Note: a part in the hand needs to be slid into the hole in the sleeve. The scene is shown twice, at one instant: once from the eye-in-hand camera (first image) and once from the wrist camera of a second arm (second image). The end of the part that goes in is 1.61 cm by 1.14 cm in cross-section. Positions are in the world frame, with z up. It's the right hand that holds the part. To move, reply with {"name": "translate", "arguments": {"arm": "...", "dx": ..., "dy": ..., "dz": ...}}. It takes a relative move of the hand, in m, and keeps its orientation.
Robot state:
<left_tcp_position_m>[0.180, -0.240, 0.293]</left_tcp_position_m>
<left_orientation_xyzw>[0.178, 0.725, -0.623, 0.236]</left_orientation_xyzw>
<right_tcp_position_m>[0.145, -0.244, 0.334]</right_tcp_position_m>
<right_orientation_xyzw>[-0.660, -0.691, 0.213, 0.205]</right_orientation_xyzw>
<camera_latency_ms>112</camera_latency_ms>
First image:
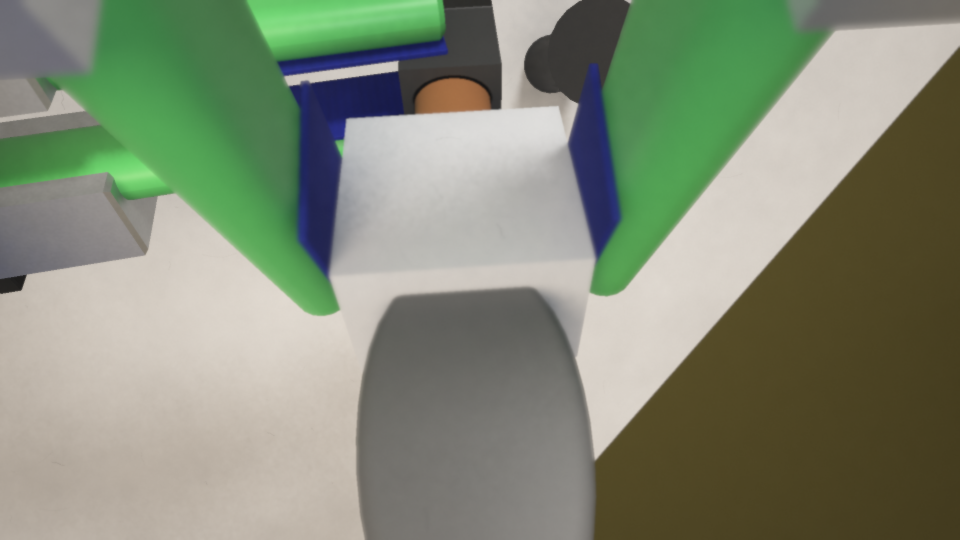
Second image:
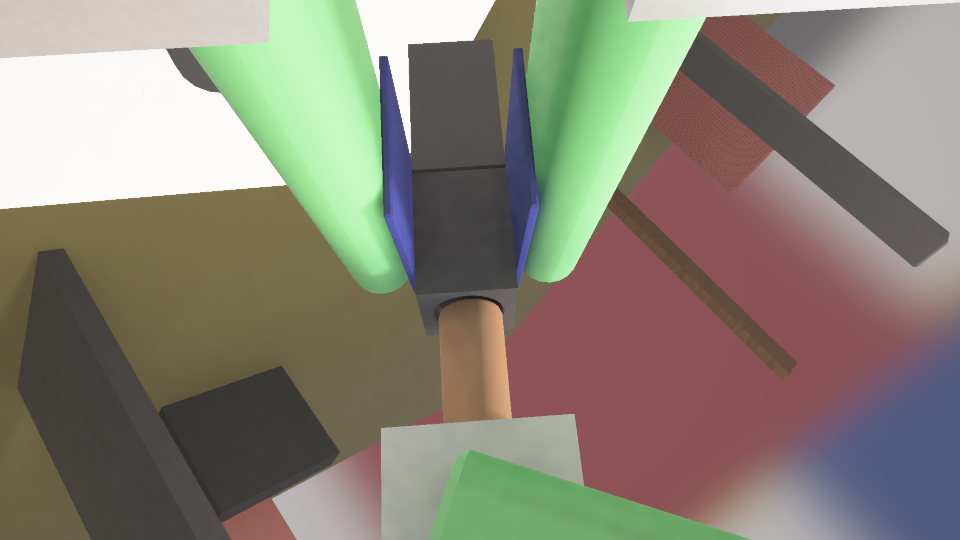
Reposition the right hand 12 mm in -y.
{"name": "translate", "arguments": {"arm": "right", "dx": 0.000, "dy": -0.012, "dz": 0.000}}
